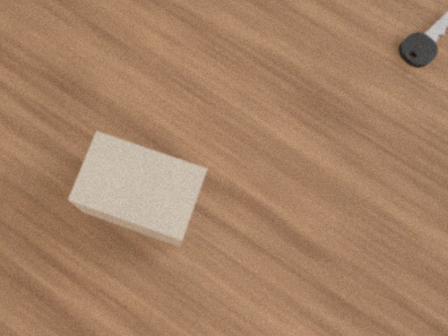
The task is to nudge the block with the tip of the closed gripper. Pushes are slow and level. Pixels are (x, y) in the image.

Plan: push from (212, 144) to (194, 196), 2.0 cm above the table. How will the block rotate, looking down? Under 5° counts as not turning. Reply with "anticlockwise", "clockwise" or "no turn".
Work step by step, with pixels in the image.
In the image, it goes mostly down.
The center of mass is at (140, 192).
The push's line passes right of the center of mass.
Pushing down, right of the center of mass, turns it clockwise.
Answer: clockwise
